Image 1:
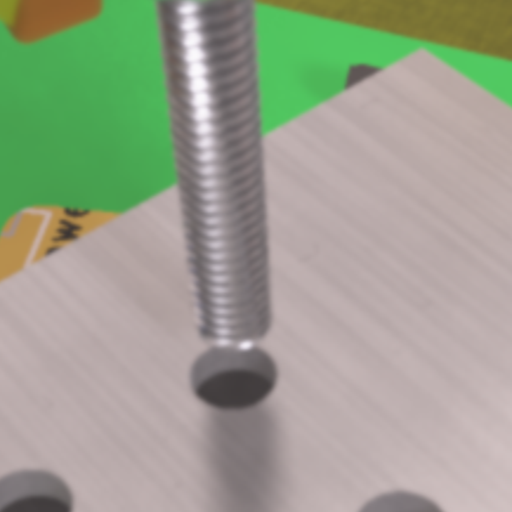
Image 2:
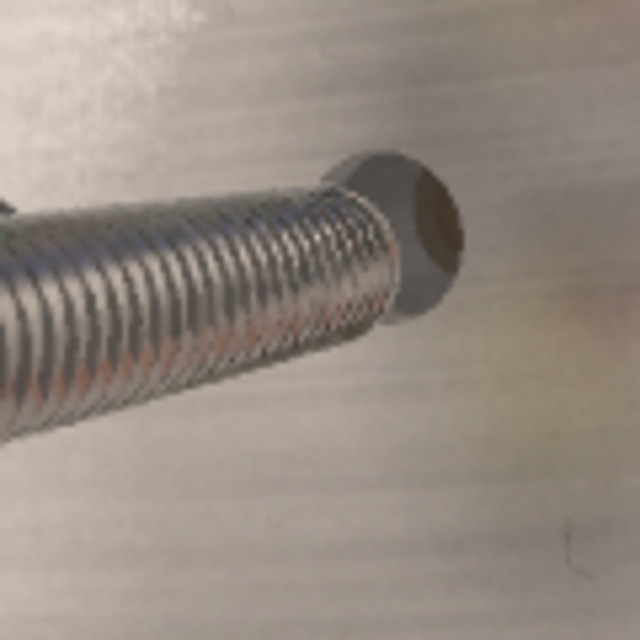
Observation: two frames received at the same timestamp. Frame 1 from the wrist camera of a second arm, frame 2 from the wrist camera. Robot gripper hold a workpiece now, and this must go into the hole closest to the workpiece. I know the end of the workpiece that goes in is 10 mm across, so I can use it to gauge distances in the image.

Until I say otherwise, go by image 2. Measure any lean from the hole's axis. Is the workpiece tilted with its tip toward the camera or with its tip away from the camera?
It's tilted 2° with its tip toward the camera.

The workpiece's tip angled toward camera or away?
toward

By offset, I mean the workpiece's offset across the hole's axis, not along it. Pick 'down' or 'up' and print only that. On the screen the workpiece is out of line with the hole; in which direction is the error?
down

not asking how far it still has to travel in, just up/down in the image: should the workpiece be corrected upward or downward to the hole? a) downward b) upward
b

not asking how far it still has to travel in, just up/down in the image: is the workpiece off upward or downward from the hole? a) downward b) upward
a

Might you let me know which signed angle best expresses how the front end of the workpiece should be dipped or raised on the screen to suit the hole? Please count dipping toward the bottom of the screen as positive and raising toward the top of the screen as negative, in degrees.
-2°

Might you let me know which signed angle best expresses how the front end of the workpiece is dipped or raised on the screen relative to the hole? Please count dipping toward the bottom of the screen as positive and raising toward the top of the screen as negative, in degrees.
+2°

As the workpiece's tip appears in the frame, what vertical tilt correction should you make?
Tip tilted up
